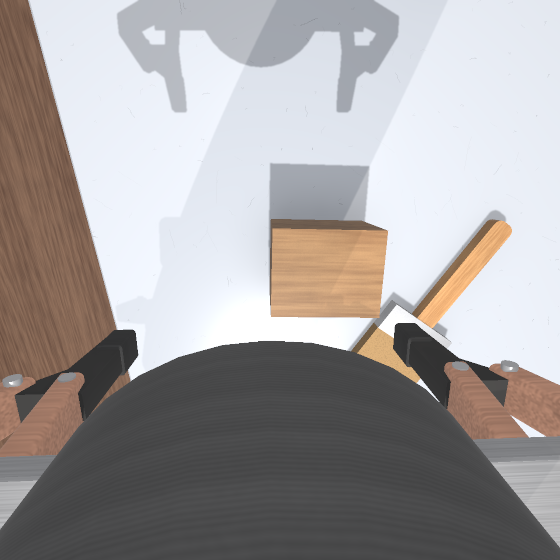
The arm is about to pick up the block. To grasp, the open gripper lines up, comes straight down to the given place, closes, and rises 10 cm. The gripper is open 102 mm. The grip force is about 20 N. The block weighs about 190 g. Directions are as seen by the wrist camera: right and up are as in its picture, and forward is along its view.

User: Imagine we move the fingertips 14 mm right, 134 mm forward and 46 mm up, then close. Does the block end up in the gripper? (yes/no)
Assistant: no

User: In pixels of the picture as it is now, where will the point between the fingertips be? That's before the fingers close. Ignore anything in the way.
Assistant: [290, 251]
